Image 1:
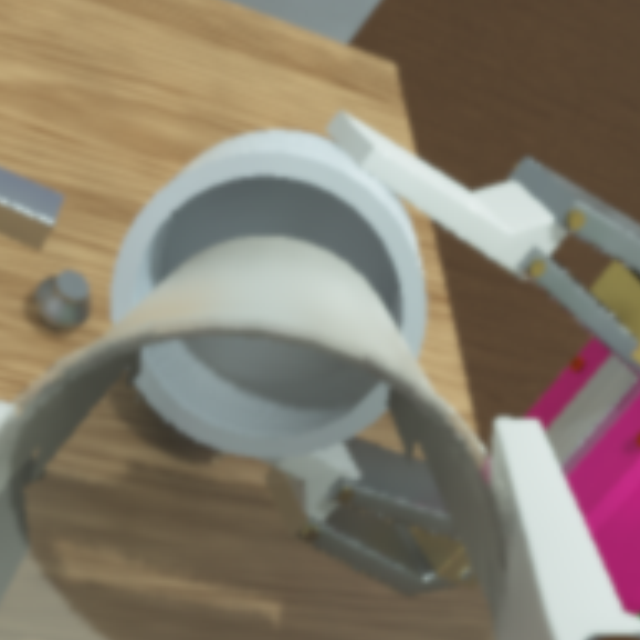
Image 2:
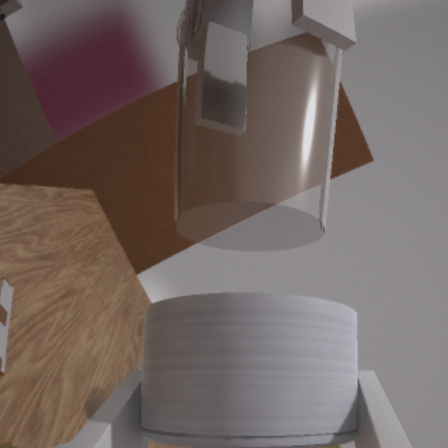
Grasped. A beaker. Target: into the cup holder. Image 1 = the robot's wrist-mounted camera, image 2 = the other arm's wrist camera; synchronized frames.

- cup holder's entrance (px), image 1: [266, 310]
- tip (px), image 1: [266, 365]
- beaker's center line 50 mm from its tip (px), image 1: [249, 479]
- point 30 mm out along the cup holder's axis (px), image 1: [252, 356]
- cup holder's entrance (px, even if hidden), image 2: [250, 316]
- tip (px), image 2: [249, 230]
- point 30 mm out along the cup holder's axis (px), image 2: [252, 226]
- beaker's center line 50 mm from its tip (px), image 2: [256, 102]
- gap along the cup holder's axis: 27.5 mm
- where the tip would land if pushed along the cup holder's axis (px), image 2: [247, 314]
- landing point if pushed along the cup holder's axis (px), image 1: [277, 322]
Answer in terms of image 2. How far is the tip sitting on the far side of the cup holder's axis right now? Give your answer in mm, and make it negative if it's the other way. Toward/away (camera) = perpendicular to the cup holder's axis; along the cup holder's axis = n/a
-3.2
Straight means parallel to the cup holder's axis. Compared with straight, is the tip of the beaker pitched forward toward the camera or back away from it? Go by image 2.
The tip is pitched back away from the camera.
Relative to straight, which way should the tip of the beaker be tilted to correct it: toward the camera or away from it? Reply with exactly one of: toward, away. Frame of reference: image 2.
toward
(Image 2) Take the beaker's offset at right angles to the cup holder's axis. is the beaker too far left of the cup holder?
yes
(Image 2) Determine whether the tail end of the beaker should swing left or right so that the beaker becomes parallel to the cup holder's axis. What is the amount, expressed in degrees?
left, 1°
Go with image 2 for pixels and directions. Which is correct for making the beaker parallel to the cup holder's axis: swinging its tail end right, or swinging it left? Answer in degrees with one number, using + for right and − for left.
-1
